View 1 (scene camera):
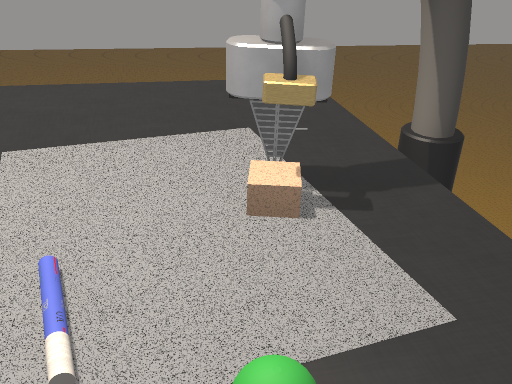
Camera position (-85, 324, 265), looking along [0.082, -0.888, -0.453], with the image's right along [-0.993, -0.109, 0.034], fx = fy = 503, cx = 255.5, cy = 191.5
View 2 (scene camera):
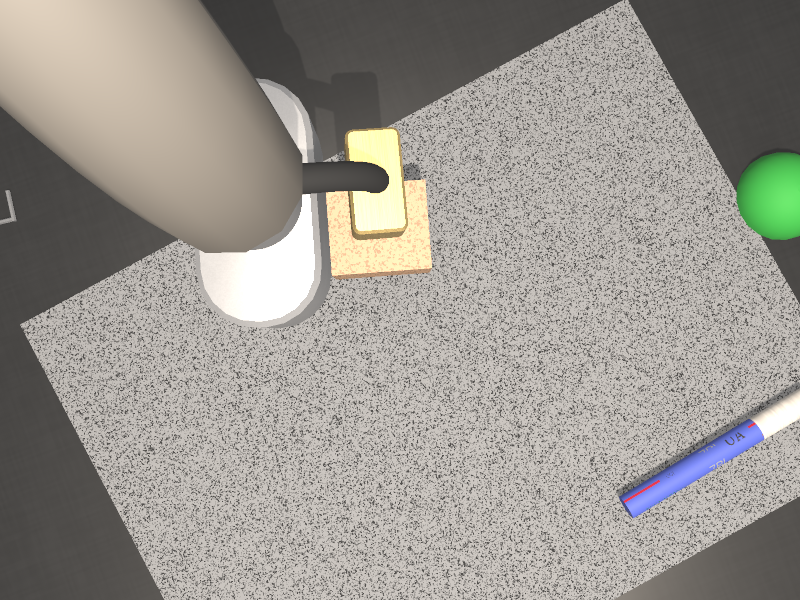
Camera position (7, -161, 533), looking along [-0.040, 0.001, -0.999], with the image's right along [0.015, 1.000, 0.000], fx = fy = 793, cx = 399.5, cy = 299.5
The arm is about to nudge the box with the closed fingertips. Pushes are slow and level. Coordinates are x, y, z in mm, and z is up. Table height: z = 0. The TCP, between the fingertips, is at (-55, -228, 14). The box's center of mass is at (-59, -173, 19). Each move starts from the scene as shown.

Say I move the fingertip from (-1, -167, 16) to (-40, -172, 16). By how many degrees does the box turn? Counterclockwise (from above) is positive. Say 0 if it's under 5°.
0

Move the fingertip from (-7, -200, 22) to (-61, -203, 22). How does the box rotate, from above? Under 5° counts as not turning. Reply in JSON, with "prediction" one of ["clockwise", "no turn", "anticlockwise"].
{"prediction": "clockwise"}

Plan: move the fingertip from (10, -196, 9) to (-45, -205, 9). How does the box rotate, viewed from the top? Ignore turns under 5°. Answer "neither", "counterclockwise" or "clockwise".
clockwise

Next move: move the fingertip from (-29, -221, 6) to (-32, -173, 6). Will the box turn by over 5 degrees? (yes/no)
yes
